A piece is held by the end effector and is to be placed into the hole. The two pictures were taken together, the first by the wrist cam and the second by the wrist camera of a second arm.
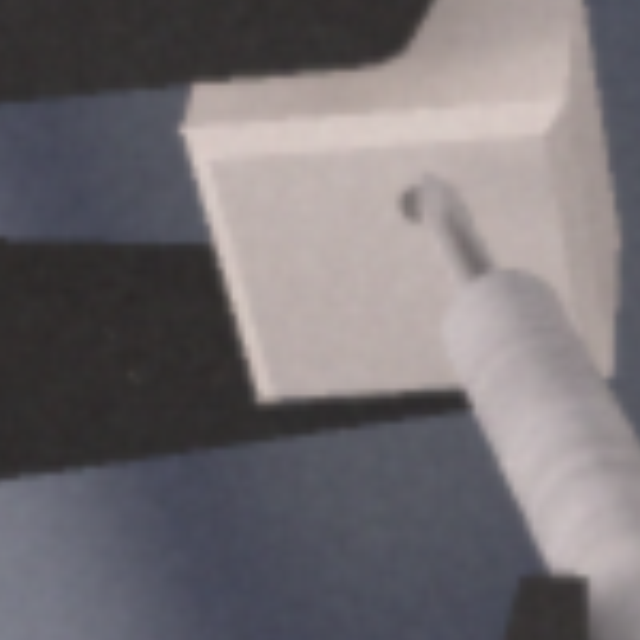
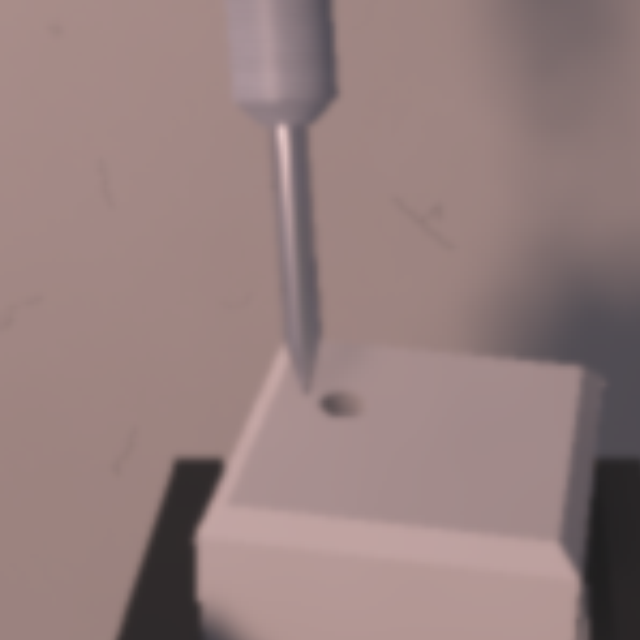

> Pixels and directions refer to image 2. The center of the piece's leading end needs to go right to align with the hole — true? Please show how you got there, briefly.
Tip at (306, 394), hole at (344, 404)
Gap along the axis ≈ 0.2 mm
Pushed straight in, it lands at (306, 397)
Its miss has a component of 38.3 px left
Scale that way ≈ 12.95 px/mm
Offset = 38.3 / 12.95 = 3.0 mm
Final answer: yes
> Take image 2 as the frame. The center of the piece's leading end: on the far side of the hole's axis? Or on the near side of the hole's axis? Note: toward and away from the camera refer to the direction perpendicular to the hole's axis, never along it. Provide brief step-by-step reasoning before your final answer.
Image 2: tip at (306, 394), hole at (344, 404)
Image 1: tip at (424, 173), hole at (425, 205)
Let g be the gap along the axis, d the offset away from image 2's camera, and s the offset to the right in image 2
s ≈ -3.0 mm
In image 2 it looks 0.7 mm out along the axis: 0.85 g + 0.52 d + 0.01 s = 0.7
In image 1 it looks -0.4 mm across the axis (right is positive): 0.89 d + 0.46 s = -0.4
Solving: g = 0.2 mm, d = 1.1 mm
Final answer: far side
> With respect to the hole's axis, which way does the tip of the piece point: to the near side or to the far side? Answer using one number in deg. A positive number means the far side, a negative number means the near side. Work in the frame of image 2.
-21
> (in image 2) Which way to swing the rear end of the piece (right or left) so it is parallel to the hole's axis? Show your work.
Tip at (306, 394)
20 mm back along its center line: (288, 135)
If it were straight, that would be at (306, 156)
The difference has a component of 19.7 px left
At about 13.54 px/mm, that's 19.7 / 13.54 = 1.5 mm
Its rear end leans asin(1.5 / 20) = 4° that way, so its tip points right
Final answer: right
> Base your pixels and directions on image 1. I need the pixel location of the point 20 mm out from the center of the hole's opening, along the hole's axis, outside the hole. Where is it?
(398, 388)
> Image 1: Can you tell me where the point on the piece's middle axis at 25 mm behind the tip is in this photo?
(510, 340)
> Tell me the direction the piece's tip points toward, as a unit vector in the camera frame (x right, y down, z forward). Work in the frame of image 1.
[-0.32, -0.48, 0.82]
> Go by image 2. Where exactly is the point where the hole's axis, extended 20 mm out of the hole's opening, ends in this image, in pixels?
(347, 166)
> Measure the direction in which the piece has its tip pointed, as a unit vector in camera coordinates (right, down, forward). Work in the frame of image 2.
[0.06, 0.99, 0.13]
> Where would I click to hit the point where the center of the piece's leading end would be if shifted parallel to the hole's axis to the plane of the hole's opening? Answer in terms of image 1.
(424, 171)
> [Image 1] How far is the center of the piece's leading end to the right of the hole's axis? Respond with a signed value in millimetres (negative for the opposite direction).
-0.4
